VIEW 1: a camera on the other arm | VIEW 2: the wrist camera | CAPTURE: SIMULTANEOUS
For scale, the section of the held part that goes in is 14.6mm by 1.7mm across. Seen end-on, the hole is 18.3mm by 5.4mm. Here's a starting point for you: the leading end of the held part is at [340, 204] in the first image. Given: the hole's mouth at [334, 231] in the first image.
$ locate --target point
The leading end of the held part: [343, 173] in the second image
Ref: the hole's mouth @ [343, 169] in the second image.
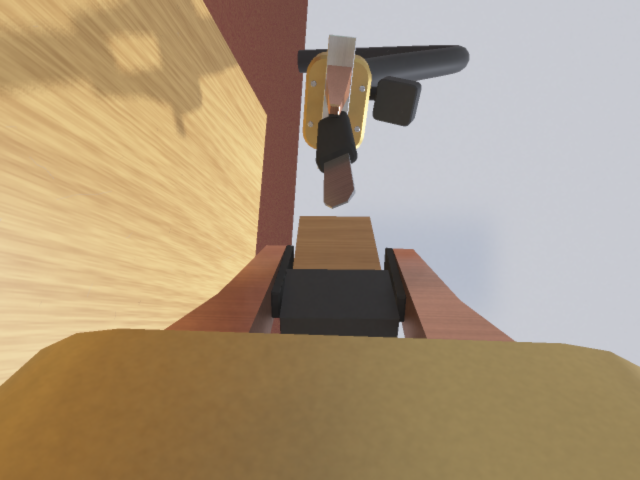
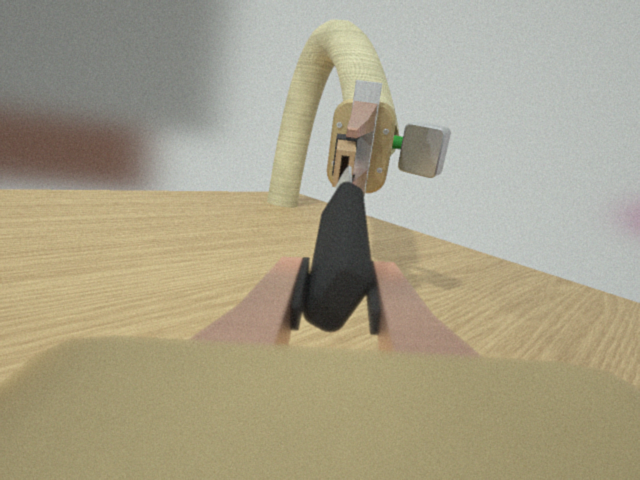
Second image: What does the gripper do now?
Turn the held part 24° anticlockwise, as seen from its rear end. Move the held part 2.8 mm toward the bottom of the picture. Then slide it straight in.

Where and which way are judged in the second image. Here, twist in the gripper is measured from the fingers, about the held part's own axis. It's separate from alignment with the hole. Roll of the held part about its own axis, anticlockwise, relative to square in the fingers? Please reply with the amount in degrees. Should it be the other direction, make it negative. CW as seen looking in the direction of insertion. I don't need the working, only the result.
-29
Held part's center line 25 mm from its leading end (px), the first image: [338, 183]
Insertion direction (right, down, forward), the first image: [0.00, 0.47, -0.88]
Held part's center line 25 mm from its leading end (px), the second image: [343, 184]
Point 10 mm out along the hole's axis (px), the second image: [343, 172]
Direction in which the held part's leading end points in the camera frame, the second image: [0.06, -0.37, 0.93]
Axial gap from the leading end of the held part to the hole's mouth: 24.7 mm
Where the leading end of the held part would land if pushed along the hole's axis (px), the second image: [344, 165]
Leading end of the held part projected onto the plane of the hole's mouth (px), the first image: [342, 231]

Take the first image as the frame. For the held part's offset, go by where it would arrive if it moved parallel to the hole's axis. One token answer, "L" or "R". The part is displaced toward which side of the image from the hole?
R
